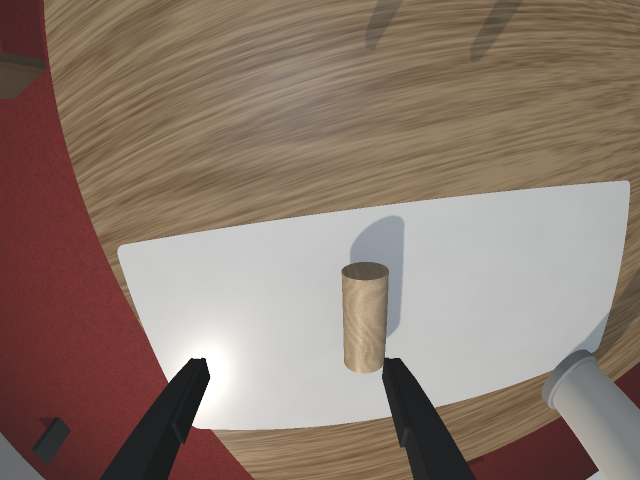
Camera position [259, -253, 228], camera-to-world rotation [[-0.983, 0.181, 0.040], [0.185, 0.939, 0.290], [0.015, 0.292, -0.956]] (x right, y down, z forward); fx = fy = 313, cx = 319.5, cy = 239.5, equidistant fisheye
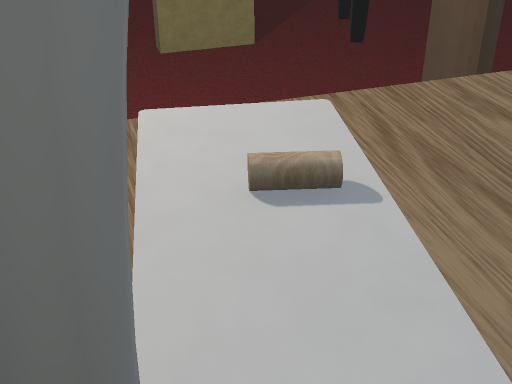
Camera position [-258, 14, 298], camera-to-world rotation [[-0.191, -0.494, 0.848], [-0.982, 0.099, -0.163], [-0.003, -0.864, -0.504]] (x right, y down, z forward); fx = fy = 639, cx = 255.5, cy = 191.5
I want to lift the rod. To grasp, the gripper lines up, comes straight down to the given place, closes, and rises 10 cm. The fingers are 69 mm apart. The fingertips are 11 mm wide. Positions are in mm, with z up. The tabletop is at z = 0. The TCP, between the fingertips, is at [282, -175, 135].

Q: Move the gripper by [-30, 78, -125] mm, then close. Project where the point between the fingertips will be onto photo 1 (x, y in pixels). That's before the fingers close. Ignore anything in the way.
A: [358, 336]

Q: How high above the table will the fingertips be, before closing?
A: 10 mm

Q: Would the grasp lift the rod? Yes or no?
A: Yes

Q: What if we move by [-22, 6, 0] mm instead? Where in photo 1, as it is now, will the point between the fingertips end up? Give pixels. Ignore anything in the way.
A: [351, 373]

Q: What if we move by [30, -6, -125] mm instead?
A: [262, 258]

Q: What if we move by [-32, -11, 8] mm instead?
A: [376, 347]

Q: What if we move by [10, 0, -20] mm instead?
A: [275, 343]

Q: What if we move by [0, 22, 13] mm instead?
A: [305, 430]

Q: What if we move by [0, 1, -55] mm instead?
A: [299, 304]

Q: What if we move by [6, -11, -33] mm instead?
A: [280, 307]
